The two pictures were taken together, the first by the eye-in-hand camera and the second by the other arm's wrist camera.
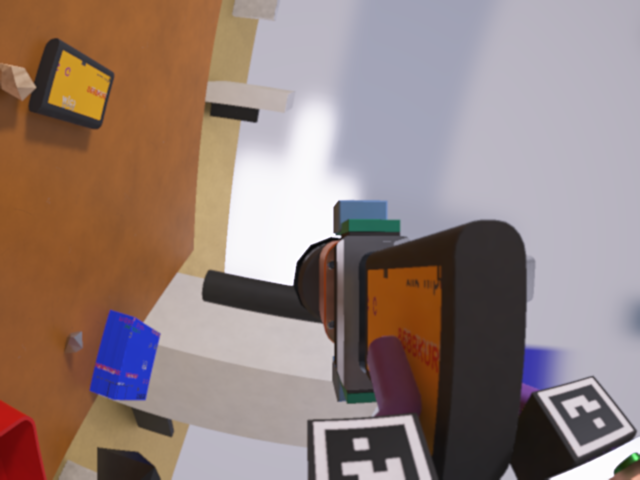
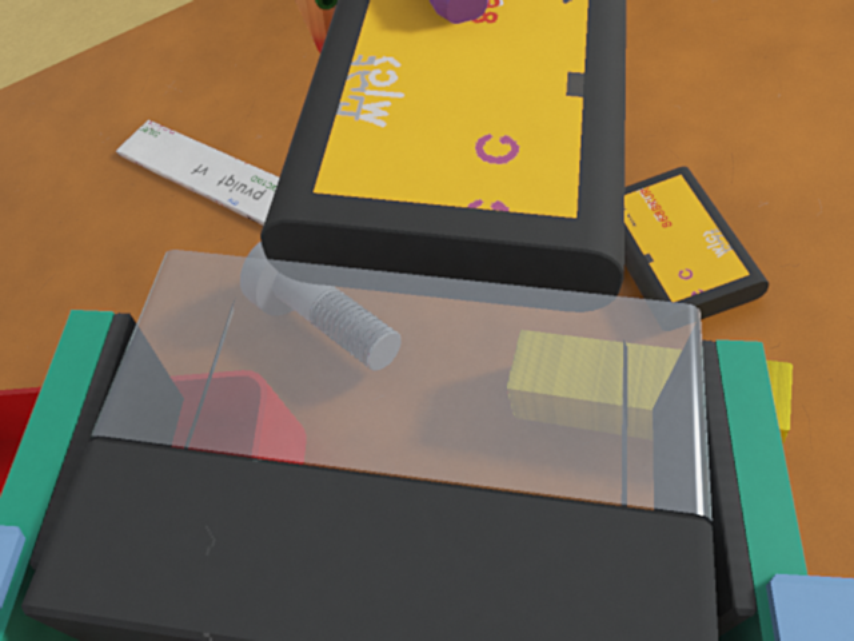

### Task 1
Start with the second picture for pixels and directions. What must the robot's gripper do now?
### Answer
It's lined up and straight, so slide it straight in.
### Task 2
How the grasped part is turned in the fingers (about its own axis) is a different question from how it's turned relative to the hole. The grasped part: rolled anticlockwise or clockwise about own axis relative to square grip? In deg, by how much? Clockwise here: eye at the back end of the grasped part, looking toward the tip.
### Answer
0°
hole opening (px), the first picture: (377, 314)
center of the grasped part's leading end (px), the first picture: (384, 317)
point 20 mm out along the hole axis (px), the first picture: (391, 321)
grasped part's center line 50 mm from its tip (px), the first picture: (440, 346)
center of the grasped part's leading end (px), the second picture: (437, 269)
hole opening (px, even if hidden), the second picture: (426, 338)
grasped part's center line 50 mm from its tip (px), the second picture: (479, 25)
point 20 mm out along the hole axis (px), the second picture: (447, 214)
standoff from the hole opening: 1.1 cm
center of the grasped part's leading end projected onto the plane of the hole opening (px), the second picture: (426, 338)
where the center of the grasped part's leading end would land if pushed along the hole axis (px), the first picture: (377, 314)
